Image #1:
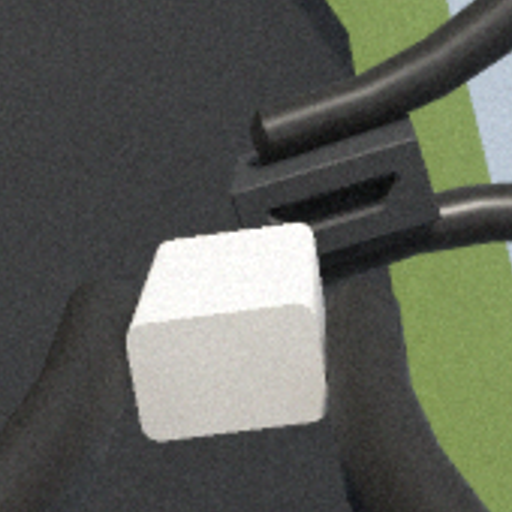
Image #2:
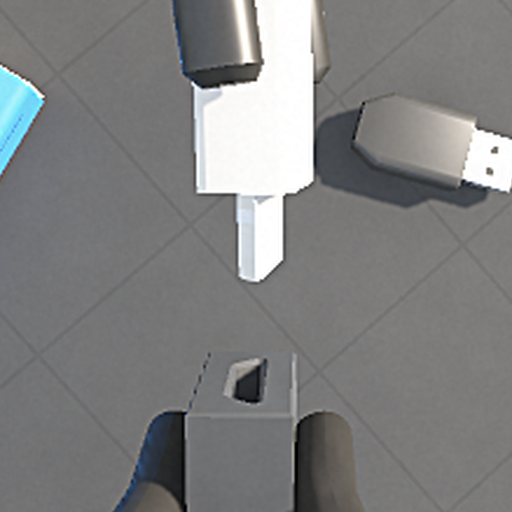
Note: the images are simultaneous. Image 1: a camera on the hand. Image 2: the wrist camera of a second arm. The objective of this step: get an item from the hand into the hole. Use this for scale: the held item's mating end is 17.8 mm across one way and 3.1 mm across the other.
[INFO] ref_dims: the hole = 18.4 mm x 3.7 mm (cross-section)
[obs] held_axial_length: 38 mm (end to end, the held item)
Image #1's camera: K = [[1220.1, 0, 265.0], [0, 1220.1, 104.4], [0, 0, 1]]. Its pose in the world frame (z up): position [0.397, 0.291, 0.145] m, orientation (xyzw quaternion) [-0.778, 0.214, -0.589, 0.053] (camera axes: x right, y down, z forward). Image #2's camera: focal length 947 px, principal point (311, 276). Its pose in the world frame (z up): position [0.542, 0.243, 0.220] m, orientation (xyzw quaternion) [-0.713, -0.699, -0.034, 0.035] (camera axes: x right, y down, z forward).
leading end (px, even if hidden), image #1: (245, 250)
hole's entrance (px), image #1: (335, 206)
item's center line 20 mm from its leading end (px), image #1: (237, 307)
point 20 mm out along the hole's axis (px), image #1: (337, 251)
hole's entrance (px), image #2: (246, 379)
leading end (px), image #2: (259, 269)
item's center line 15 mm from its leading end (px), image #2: (257, 162)
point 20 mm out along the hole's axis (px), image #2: (245, 227)
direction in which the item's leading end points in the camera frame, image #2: [0.01, 0.98, 0.20]
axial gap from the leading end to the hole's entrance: 12.2 mm
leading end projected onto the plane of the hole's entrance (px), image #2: (260, 353)
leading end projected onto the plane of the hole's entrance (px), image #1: (250, 223)
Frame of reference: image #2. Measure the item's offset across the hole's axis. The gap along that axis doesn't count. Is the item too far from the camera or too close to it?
Too far from the camera, by 12.1 mm.
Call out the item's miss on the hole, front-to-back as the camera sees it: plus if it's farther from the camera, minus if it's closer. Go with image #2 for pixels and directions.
+12.1 mm
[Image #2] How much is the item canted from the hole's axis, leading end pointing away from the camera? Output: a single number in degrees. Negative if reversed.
0
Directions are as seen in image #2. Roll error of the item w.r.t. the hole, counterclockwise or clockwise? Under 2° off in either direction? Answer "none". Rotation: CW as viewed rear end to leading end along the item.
clockwise
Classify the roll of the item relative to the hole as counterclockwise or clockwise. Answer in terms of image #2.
clockwise
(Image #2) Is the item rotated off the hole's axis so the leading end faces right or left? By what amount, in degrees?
1° right
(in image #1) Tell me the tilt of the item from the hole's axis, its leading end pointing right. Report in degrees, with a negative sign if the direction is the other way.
-1
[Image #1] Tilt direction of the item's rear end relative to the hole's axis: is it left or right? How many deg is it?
1° right
